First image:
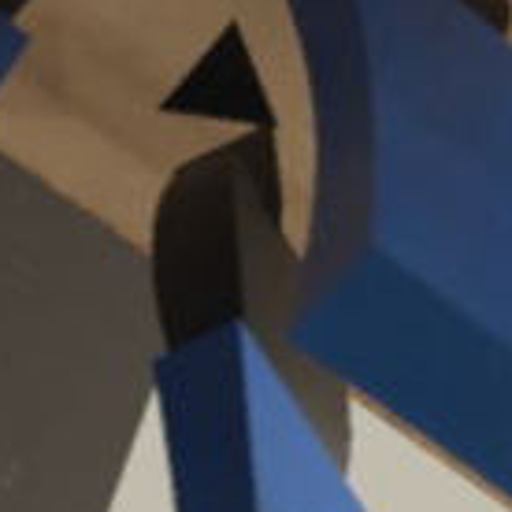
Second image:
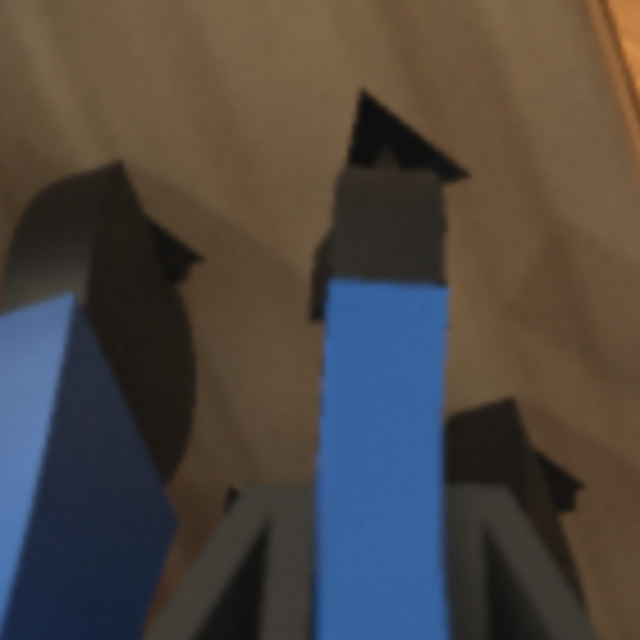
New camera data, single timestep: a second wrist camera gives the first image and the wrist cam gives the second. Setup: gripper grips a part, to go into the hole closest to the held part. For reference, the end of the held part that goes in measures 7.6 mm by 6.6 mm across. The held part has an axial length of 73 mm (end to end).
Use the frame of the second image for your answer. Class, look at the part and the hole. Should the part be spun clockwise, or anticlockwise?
anticlockwise
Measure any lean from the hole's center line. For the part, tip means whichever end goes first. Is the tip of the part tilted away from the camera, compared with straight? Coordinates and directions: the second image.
Yes
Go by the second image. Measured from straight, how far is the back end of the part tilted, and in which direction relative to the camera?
5.7°, toward the camera
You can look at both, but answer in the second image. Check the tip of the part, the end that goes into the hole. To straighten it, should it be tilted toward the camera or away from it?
Toward the camera
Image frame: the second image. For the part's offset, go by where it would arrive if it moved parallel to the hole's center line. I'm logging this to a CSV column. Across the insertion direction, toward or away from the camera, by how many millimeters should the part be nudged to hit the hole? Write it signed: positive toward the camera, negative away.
-1.6
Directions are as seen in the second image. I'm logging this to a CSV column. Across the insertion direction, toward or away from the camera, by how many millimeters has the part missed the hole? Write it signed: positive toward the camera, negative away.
1.6
